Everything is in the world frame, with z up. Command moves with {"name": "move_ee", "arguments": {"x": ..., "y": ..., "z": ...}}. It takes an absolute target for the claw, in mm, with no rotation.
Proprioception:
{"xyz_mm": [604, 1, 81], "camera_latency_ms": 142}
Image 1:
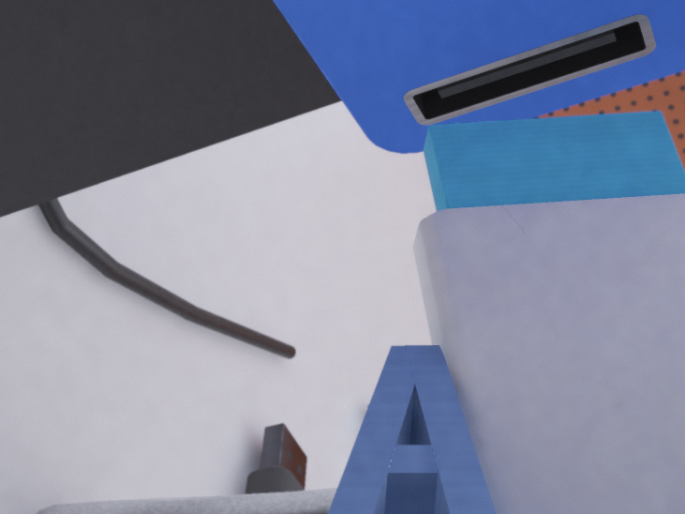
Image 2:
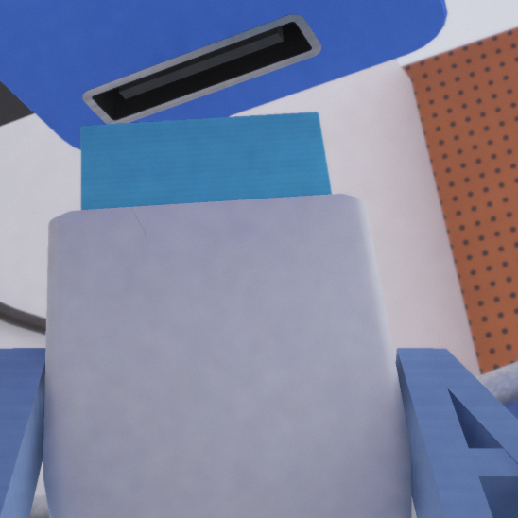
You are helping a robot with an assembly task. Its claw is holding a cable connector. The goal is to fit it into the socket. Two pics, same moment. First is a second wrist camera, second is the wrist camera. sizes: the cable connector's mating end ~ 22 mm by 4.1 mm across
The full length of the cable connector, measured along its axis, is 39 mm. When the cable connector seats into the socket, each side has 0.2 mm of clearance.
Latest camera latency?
142 ms
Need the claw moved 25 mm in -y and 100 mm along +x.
{"name": "move_ee", "arguments": {"x": 704, "y": -24, "z": 81}}
